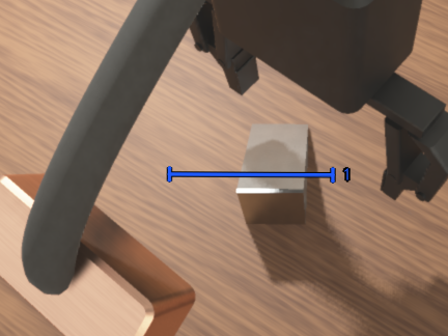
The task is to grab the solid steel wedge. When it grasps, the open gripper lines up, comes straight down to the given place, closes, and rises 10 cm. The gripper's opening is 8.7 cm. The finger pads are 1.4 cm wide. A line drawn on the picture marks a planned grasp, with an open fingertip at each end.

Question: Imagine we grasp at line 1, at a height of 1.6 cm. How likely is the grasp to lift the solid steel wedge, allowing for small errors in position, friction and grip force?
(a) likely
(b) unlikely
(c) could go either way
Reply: a
